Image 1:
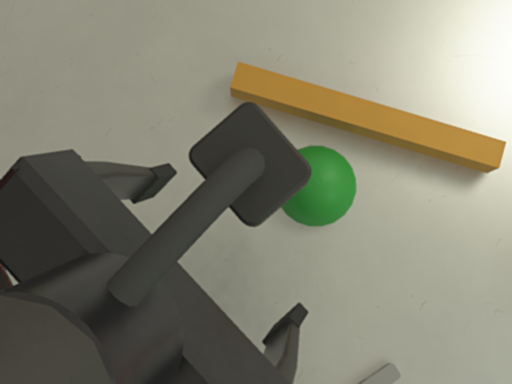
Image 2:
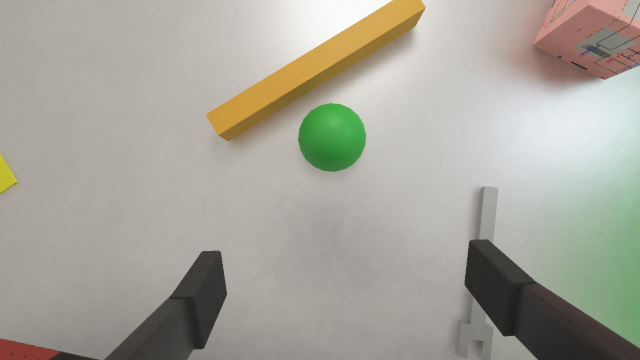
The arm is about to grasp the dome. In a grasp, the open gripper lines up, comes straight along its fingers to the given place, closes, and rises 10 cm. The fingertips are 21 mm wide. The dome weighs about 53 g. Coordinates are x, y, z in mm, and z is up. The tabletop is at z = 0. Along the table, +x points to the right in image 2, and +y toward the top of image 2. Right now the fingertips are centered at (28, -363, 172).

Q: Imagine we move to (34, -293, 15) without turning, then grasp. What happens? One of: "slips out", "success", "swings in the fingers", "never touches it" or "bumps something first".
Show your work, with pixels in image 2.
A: Open fingertips: (283, 160) and (394, 156)
Their height above the table: 15 mm
Way in: clear.
The fingers overlap it by 12 mm from their tips.
They meet a corner or a slope.
That's too steep for friction to hold.
Answer: slips out

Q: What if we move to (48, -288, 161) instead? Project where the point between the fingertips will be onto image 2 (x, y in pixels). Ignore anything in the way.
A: (384, 110)

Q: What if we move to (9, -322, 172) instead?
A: (304, 176)

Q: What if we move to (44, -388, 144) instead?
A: (371, 303)

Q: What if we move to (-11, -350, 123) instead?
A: (275, 228)

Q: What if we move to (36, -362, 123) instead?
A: (352, 247)

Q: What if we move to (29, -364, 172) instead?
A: (349, 270)

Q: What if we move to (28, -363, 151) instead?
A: (341, 258)
